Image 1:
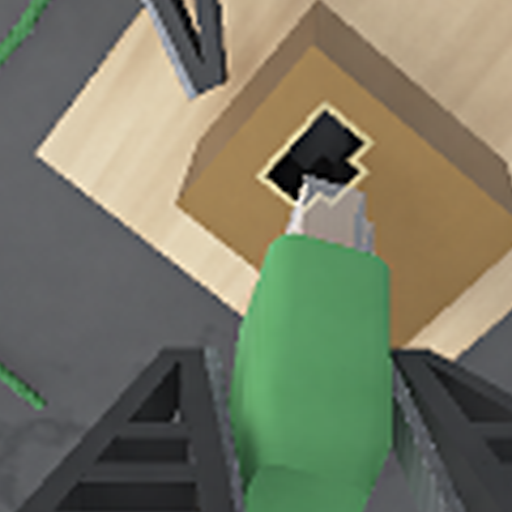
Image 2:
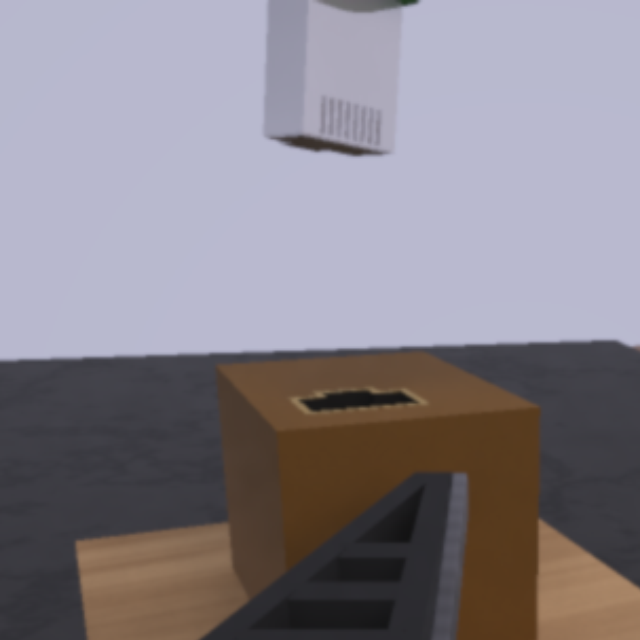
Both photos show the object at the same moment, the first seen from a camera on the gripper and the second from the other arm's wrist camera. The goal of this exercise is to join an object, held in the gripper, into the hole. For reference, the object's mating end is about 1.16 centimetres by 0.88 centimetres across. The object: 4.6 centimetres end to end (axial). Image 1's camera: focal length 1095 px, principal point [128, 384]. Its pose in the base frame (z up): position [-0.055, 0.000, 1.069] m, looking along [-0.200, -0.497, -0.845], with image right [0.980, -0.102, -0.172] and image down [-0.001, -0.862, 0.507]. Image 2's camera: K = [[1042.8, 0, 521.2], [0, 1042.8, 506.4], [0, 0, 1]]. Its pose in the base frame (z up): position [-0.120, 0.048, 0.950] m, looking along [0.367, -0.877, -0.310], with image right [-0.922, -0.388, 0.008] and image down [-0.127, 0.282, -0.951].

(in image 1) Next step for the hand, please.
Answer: Tilt the object's rear end 8 deg towards the camera, pivoting on its tip. Roll it 24 deg clockwise, as seen from its rear end. Move the object 1.2 mm left and 1.5 mm away from the camera. Then push it straight in.
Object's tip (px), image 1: [318, 226]
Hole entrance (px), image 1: [314, 159]
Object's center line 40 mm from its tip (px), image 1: [298, 470]
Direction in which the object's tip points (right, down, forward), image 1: [0.18, -0.63, 0.76]
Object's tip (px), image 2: [329, 146]
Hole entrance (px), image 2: [358, 401]
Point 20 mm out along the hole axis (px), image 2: [350, 214]
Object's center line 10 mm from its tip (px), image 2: [334, 42]
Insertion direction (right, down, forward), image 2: [-0.01, 0.95, 0.31]
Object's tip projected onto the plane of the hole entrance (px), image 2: [341, 402]
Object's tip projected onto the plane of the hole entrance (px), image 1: [323, 149]

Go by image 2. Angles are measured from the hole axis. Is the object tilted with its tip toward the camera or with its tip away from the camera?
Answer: It's tilted 6° with its tip toward the camera.

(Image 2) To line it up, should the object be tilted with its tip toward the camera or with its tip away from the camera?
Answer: Tilt it 6° with its tip away from the camera.
